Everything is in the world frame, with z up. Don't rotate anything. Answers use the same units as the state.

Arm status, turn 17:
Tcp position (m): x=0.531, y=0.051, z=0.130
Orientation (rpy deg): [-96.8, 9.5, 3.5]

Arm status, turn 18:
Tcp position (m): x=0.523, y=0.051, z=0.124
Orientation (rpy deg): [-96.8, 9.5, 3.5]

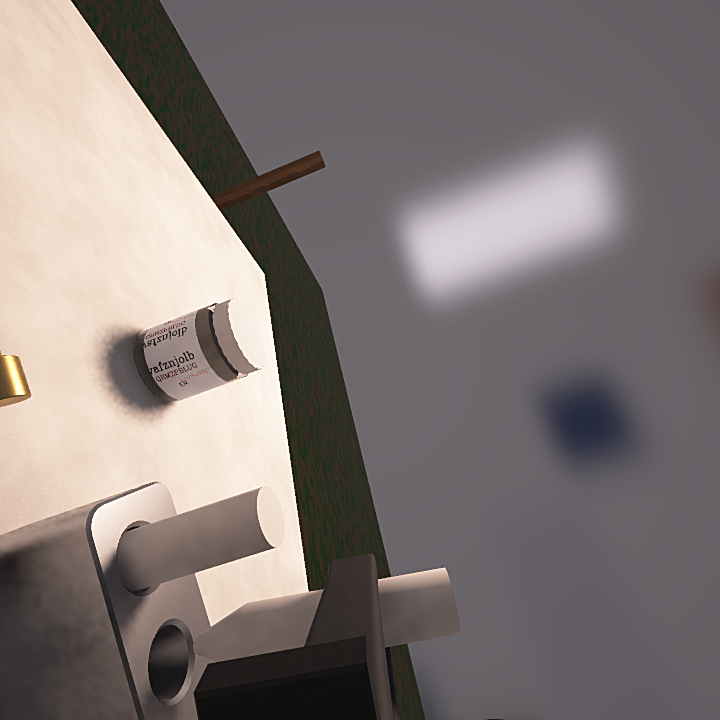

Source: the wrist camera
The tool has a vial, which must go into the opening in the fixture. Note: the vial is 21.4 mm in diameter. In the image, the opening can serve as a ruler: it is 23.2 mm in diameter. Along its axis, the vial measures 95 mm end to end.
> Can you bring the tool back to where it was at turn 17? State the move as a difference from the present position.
x=0.008, y=0.000, z=0.006

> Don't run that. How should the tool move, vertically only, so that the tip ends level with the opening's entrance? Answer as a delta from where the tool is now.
x=0.000, y=0.000, z=-0.009

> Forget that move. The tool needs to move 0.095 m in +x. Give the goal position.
x=0.618, y=0.051, z=0.124
